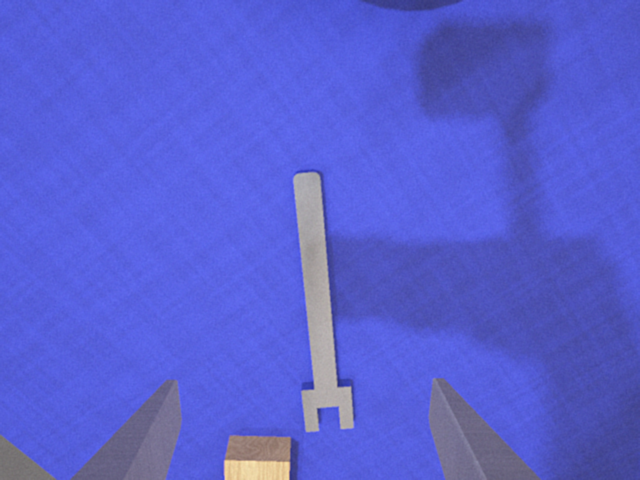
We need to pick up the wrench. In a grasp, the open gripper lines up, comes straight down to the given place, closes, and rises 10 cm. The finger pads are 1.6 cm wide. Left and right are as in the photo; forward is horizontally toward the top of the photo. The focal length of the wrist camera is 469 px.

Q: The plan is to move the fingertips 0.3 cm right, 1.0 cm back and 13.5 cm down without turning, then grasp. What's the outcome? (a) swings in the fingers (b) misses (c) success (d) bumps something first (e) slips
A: c

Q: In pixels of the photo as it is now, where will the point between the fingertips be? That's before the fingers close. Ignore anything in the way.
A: (312, 251)

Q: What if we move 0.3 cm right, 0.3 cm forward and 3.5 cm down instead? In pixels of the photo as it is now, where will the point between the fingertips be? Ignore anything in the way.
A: (314, 324)

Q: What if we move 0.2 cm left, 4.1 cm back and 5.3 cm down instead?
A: (302, 396)

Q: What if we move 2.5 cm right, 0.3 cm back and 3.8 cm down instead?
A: (376, 334)
